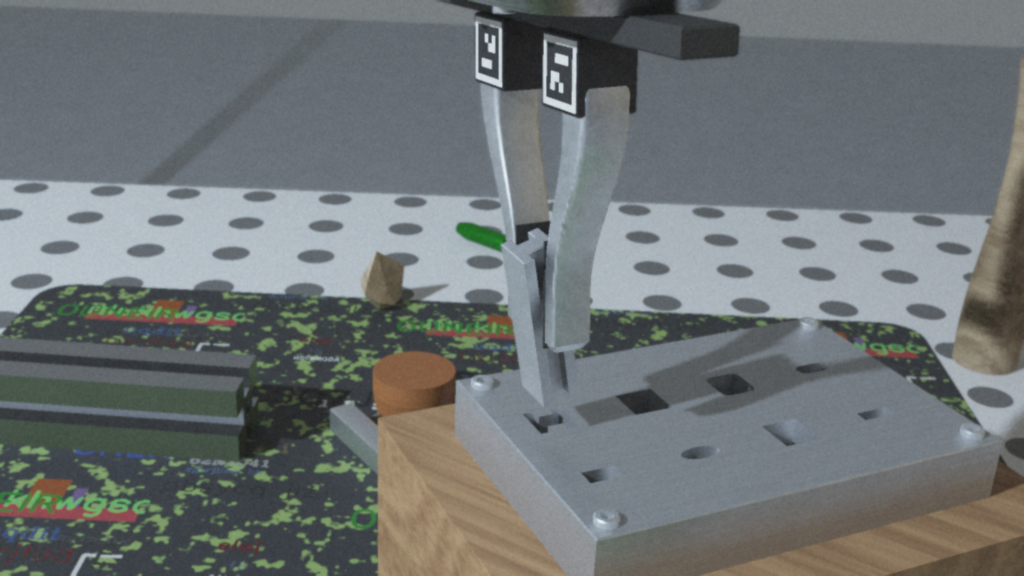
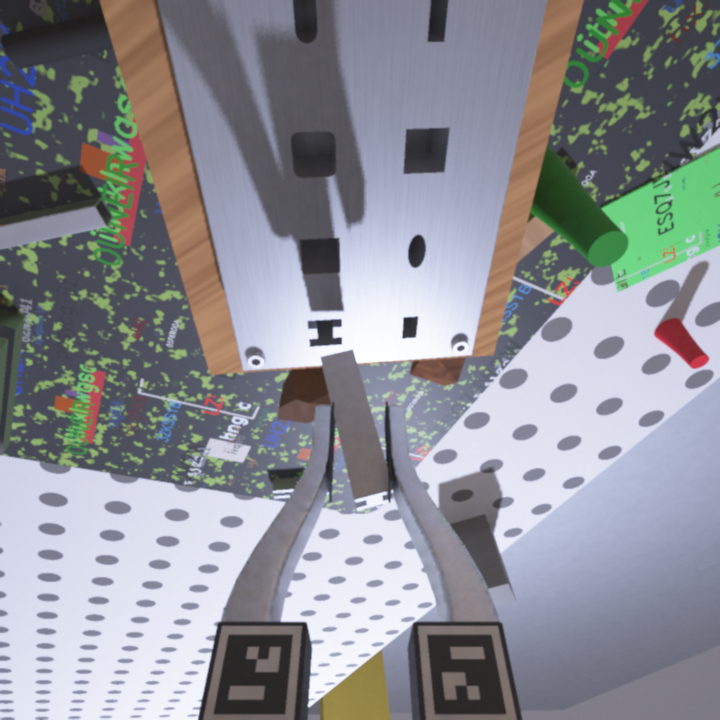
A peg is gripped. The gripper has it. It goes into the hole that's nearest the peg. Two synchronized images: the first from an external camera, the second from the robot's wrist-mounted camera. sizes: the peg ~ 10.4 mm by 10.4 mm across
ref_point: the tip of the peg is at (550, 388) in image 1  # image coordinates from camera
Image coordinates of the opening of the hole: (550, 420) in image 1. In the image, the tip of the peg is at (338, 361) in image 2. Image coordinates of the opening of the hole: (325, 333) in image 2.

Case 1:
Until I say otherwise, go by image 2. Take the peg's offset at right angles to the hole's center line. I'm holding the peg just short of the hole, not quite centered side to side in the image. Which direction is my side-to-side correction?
Leftward.
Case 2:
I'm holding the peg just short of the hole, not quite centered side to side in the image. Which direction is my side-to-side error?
Rightward.
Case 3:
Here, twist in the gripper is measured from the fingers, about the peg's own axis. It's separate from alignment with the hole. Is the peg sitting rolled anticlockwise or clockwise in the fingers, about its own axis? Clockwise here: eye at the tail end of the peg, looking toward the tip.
anticlockwise
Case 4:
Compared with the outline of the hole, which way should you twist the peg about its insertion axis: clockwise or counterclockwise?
Twist it clockwise.
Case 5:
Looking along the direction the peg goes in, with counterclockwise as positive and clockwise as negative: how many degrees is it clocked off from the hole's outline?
6°
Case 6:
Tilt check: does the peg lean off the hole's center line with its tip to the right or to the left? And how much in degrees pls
left, 8 degrees
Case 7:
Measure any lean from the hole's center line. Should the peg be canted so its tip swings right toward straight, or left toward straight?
Right
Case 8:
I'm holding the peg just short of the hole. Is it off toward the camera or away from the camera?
It's off away from the camera.
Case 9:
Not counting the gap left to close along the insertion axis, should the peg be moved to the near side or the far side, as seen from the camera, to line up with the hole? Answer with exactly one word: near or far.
near
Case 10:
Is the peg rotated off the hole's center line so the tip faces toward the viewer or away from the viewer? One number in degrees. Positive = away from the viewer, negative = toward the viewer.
-14
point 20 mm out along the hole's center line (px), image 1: (554, 351)
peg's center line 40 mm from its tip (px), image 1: (533, 262)
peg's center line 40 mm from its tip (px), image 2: (369, 481)
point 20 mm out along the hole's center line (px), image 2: (328, 374)
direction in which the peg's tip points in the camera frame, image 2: [-0.24, -0.81, 0.54]
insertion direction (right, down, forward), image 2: [-0.10, -0.66, 0.74]
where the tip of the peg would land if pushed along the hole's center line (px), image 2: (335, 338)
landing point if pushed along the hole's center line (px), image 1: (547, 427)
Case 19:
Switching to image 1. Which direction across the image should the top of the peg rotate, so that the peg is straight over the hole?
Right
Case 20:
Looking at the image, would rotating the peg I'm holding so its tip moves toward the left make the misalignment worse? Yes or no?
No
